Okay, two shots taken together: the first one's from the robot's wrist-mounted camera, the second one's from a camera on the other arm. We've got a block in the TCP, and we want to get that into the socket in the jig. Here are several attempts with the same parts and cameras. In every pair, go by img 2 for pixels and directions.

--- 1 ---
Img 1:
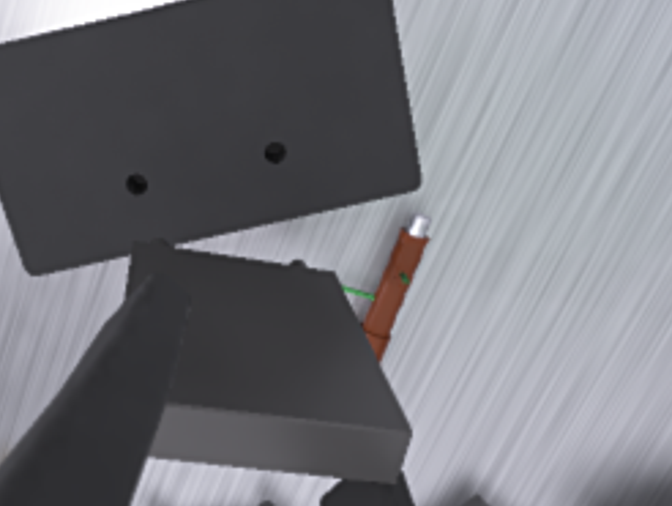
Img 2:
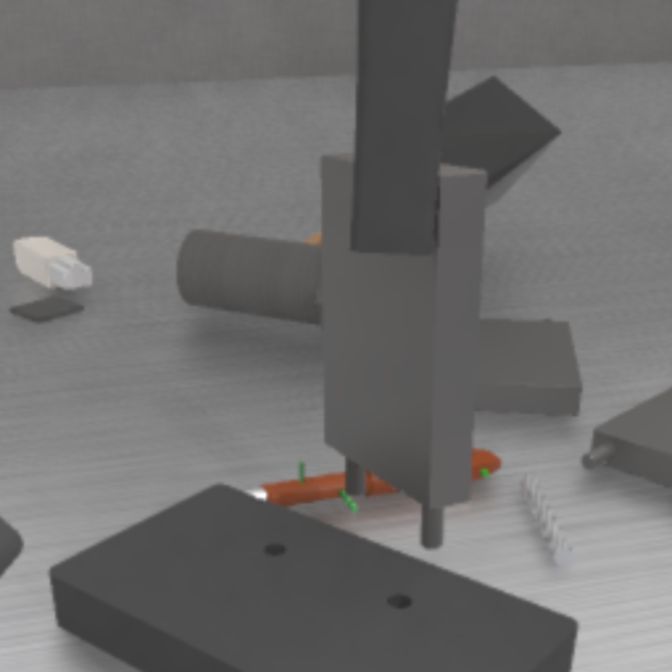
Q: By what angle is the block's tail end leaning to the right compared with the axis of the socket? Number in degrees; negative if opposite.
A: -1

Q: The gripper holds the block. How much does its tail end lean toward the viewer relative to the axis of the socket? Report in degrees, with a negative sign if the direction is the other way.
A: -5

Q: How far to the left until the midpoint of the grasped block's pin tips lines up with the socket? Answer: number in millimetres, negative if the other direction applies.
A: 12

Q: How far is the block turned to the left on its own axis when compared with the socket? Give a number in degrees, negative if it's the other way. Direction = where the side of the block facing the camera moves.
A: 24

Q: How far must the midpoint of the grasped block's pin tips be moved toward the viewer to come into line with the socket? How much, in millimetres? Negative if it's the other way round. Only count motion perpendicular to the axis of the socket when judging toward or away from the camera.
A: 17

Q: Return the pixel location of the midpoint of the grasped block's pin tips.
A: [391, 518]

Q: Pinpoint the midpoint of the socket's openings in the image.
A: [334, 574]

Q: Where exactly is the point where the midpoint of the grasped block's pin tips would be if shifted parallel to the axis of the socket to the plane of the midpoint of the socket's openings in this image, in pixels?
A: [390, 536]

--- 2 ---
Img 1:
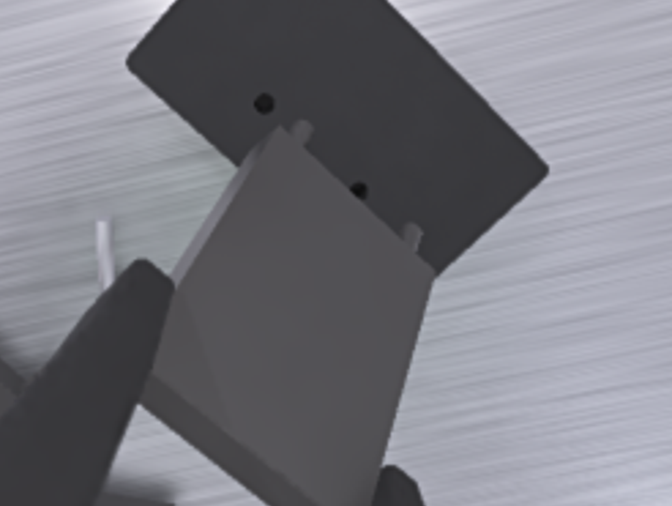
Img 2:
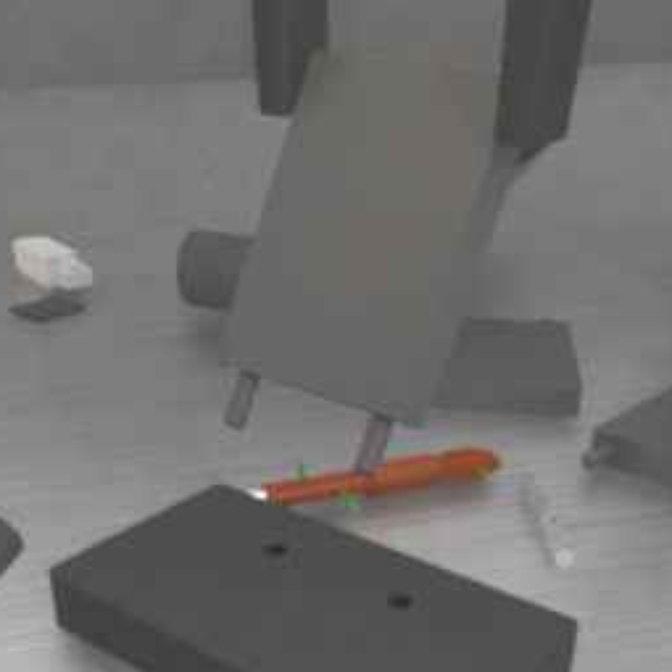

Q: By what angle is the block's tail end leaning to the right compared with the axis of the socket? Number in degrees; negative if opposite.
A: 19

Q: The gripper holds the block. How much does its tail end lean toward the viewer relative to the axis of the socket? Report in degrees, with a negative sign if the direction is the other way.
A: -23

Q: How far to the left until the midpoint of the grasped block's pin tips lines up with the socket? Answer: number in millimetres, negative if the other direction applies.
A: -8

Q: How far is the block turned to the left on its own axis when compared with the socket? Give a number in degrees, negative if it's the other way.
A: 0

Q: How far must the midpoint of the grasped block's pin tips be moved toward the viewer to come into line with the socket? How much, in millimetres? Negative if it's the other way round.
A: 0

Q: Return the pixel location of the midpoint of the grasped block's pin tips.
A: [295, 449]

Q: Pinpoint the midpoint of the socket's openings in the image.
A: [334, 574]

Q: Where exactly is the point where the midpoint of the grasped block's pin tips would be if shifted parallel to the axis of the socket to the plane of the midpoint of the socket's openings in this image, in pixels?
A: [296, 575]

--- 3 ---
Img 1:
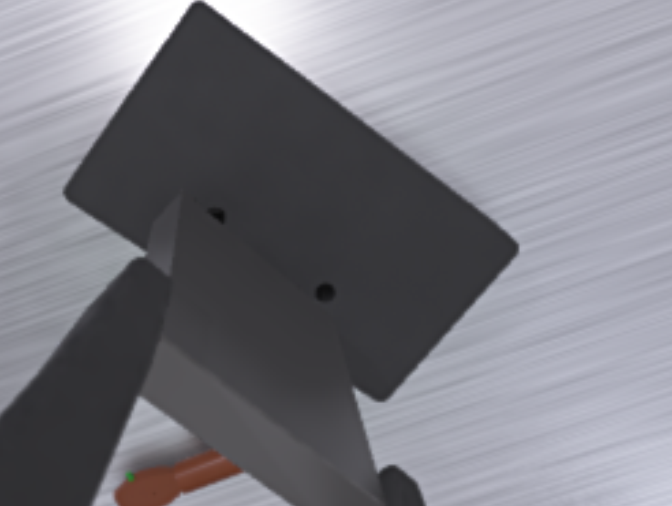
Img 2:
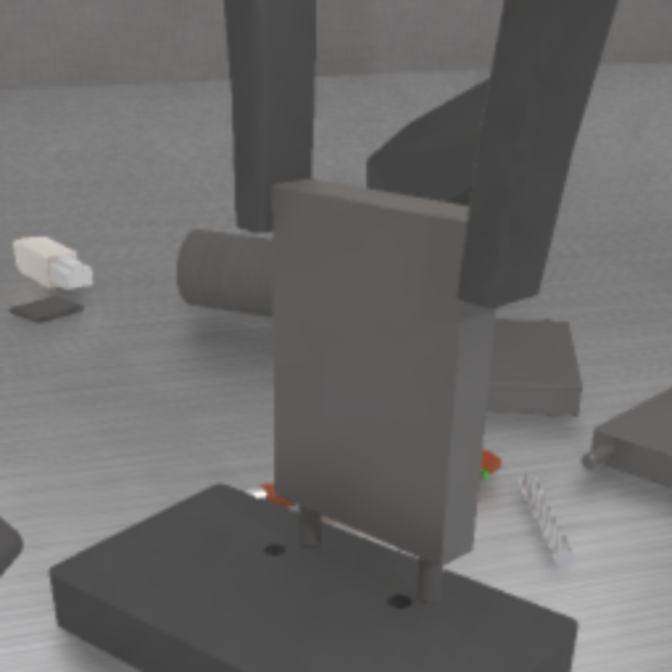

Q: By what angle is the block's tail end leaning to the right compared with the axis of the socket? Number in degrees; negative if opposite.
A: 0

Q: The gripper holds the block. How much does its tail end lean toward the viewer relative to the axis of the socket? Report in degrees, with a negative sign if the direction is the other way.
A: -2

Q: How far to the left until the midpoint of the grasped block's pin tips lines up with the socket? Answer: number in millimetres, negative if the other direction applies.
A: 7

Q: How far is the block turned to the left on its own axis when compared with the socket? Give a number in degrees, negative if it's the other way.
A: 6

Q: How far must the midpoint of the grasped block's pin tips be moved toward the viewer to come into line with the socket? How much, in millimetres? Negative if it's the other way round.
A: -2

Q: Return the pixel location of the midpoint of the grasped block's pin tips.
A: [366, 570]

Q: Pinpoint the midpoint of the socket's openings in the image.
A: [334, 574]

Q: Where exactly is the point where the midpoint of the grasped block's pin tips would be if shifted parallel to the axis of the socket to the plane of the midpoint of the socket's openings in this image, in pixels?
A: [366, 581]

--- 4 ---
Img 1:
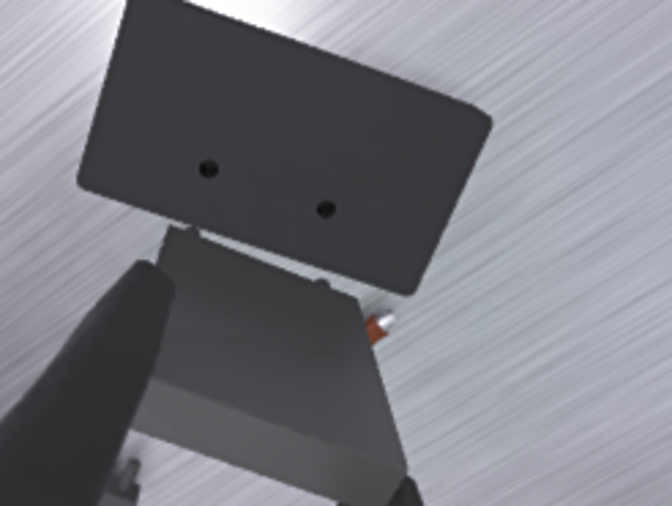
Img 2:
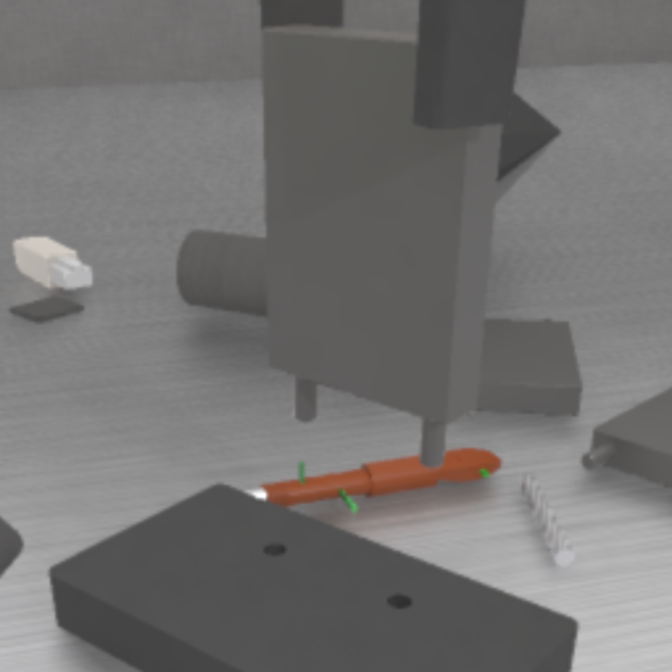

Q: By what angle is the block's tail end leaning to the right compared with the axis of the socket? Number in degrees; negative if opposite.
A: 0

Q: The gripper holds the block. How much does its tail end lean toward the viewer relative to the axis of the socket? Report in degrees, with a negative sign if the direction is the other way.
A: 0

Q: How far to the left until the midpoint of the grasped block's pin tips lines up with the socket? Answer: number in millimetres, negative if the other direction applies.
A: 6

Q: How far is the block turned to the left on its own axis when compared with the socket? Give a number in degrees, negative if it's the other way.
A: 3

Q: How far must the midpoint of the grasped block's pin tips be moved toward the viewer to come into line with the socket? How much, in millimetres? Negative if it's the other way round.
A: 8

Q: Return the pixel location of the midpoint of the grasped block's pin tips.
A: [365, 440]

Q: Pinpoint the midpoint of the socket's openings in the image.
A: [334, 574]

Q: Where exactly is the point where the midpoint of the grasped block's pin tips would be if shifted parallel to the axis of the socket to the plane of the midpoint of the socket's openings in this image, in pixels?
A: [362, 554]

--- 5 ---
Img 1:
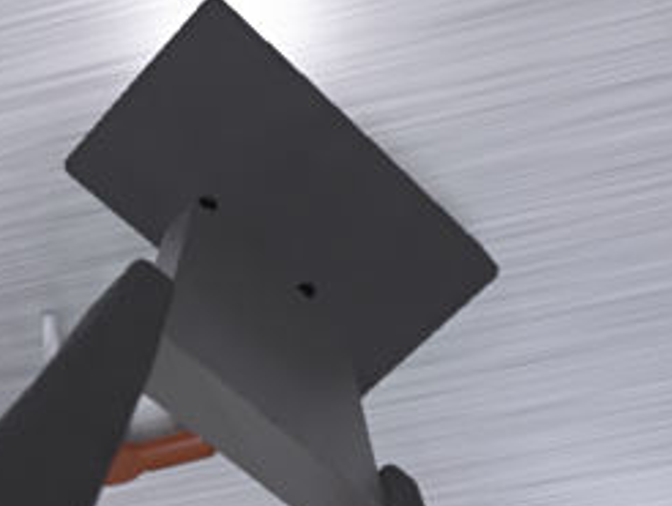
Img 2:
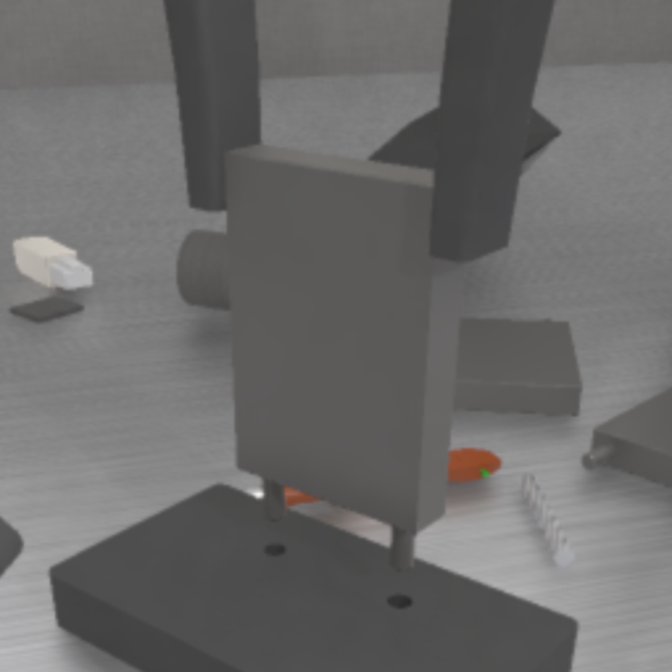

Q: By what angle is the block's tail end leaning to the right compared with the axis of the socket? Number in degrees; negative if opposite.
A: 0

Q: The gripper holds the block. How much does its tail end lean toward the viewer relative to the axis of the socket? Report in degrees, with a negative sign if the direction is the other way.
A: 0

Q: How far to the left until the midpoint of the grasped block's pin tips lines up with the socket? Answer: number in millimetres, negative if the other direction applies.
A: 0

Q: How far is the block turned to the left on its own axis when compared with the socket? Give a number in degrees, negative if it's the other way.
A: 0

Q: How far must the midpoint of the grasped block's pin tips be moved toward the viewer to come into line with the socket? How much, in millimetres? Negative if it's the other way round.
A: 0

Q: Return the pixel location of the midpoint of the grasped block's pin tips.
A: [335, 540]

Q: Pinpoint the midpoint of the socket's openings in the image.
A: [334, 574]

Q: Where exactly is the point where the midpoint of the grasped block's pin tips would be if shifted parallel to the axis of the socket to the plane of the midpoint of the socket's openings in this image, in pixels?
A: [334, 574]

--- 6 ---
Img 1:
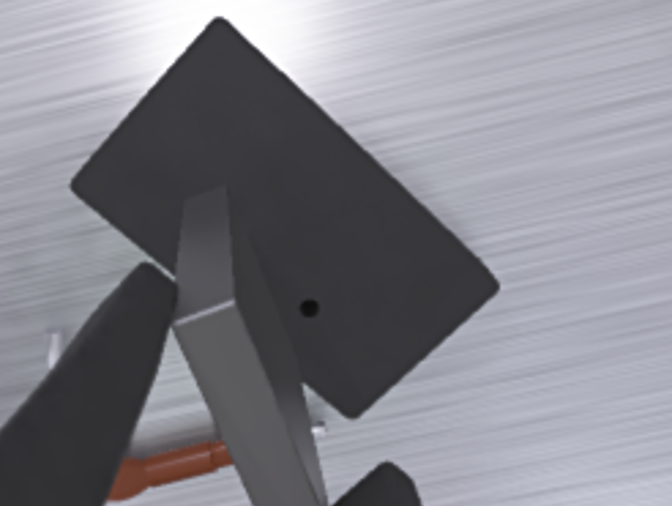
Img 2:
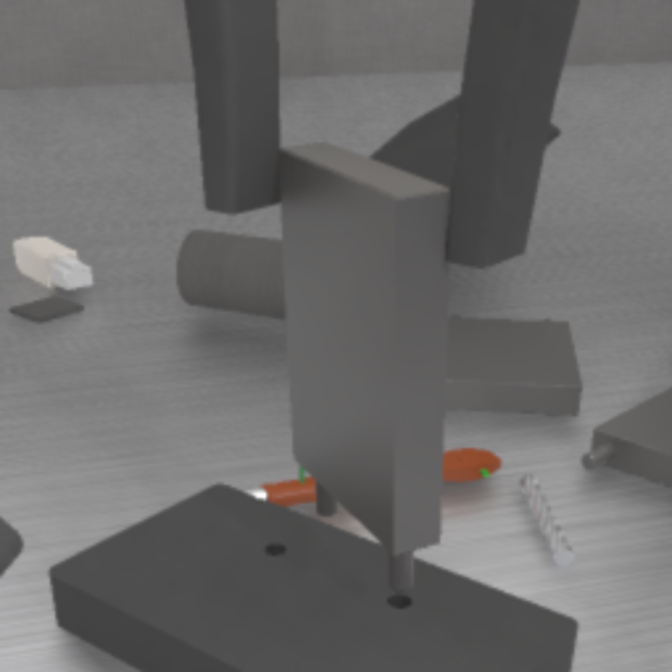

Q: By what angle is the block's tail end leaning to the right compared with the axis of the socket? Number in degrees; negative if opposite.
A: -2

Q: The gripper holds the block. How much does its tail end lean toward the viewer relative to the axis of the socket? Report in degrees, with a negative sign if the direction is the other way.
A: 1

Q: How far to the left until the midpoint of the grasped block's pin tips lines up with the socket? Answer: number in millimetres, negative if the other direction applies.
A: 5

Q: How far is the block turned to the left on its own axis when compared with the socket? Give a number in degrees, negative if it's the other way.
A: 27

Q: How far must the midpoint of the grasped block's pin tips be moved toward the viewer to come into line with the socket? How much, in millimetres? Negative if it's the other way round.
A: -4

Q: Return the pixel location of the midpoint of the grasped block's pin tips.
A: [362, 547]

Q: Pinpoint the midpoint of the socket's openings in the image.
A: [334, 574]

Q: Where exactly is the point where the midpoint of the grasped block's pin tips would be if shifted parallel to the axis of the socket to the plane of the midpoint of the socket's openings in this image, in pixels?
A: [360, 583]
